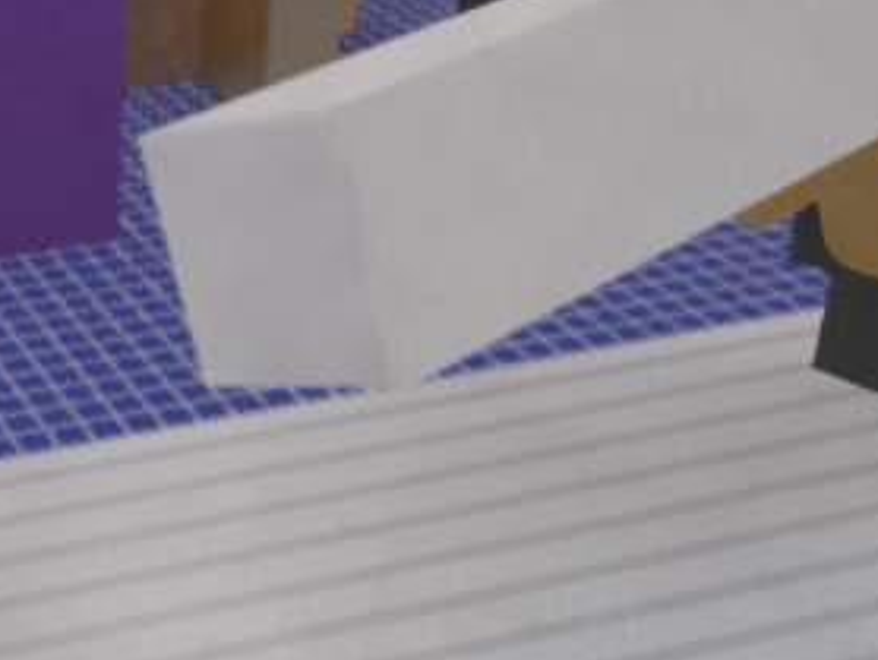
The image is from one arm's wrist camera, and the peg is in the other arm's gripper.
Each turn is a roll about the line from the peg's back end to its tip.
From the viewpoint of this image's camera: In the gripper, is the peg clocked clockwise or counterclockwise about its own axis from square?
counterclockwise

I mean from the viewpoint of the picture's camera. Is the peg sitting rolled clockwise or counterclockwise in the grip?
counterclockwise

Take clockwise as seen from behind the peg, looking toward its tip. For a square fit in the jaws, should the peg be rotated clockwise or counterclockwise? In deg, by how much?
counterclockwise, 23 degrees
